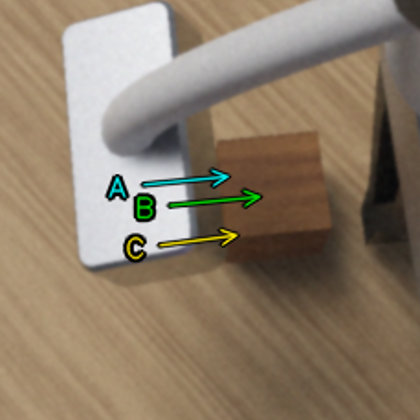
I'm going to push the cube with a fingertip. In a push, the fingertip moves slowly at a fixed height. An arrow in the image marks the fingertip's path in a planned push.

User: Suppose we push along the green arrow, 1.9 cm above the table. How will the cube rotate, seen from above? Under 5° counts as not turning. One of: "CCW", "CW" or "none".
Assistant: none

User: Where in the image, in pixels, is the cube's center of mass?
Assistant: (270, 198)

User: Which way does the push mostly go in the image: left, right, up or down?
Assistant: right
